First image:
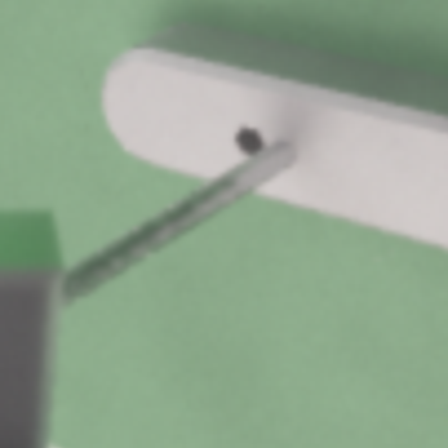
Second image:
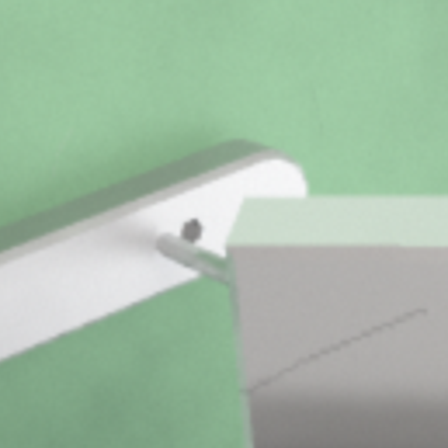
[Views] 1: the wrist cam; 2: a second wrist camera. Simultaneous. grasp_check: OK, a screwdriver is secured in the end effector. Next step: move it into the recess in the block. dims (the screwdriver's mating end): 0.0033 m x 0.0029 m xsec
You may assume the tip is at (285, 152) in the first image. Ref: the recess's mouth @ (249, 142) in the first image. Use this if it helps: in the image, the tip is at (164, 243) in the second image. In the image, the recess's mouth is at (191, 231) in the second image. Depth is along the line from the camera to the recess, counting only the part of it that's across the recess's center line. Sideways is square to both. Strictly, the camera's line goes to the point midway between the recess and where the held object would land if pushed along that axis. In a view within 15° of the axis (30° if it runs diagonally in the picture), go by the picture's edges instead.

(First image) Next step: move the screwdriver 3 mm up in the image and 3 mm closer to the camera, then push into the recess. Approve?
Not yet. That move goes the wrong way. Turn the screwdriver 2.3 deg counterclockwise, as seen from its rear end. Move the screwdriver 3 mm up in the image and 3 mm farther from the camera. Then slide it straight in.
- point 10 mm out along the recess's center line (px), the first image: (192, 177)
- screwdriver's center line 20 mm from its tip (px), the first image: (165, 227)
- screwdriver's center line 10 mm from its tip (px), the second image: (204, 261)
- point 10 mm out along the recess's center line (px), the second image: (230, 249)
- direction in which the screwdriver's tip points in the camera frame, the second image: [-0.59, -0.28, 0.76]
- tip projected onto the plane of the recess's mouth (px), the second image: (163, 243)
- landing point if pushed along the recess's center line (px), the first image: (286, 152)
